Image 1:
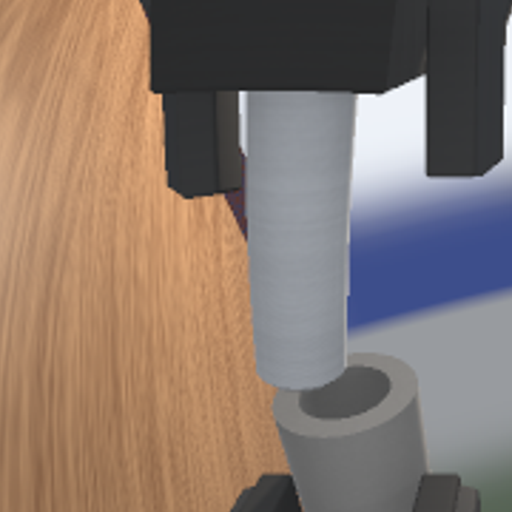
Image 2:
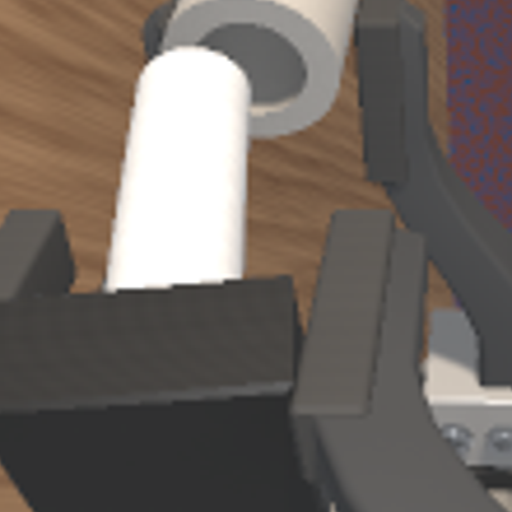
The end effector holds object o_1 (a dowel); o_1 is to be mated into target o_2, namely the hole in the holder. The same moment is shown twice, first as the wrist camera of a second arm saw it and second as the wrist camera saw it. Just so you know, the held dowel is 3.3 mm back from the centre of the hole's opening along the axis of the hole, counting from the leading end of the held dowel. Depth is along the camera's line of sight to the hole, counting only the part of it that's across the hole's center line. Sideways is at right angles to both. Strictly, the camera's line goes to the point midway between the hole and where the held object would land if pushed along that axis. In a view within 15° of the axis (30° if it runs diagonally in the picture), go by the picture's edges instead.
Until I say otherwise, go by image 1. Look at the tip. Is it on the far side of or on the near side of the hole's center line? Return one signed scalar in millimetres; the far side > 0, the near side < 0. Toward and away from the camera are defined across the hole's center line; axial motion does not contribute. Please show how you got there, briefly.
Image 1: tip at x=301, y=370, hole at x=344, y=391
Image 2: tip at x=194, y=87, hole at x=249, y=69
Let g be the gap along the axis, d the offset away from image 1's camera, and s the offset to the right in image 1
s ≈ -5.0 mm
In image 1 it looks 3.9 mm out along the axis: 0.85 g + 0.53 d + 0.02 s = 3.9
In image 2 it looks 3.6 mm out along the axis: 0.67 g - 0.53 d - 0.52 s = 3.6
Solving: g = 3.3 mm, d = 2.3 mm
=> 2.3
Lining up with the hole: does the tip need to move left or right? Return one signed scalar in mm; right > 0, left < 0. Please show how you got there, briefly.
Tip at x=301, y=370, hole at x=344, y=391
Gap along the axis ≈ 3.3 mm
Pushed straight in, it lands at x=306, y=391
Its miss has a component of 36.3 px left
Scale that way ≈ 7.31 px/mm
Offset = 36.3 / 7.31 = 5.0 mm
=> 5.0
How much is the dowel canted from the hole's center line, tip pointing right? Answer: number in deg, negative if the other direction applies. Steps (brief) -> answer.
Tip at x=301, y=370
30 mm back along its center line: x=300, y=147
If it were straight, that would be at x=257, y=151
The difference has a component of 42.8 px right
At about 8.82 px/mm, that's 42.8 / 8.82 = 4.9 mm
Its tail end leans asin(4.9 / 30) = 9° that way, so its tip points left
=> -9
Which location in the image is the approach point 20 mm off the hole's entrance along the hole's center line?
x=317, y=252
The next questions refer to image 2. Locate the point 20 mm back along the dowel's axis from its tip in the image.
x=180, y=221
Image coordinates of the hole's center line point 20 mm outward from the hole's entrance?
x=209, y=202
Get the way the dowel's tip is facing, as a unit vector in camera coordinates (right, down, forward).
[-0.15, -0.73, 0.67]
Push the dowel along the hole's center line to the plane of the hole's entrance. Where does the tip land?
x=201, y=68
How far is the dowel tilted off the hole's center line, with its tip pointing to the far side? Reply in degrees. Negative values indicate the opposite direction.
5
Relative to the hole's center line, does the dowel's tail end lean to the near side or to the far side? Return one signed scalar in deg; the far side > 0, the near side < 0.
-5
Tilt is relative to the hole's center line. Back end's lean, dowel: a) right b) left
a
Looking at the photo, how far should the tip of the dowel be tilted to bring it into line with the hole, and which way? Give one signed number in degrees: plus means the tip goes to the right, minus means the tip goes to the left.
8°
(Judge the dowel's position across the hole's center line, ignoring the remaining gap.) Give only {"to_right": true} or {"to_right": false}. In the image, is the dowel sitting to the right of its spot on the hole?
{"to_right": false}
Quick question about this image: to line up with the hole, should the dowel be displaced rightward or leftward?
It should be displaced rightward.
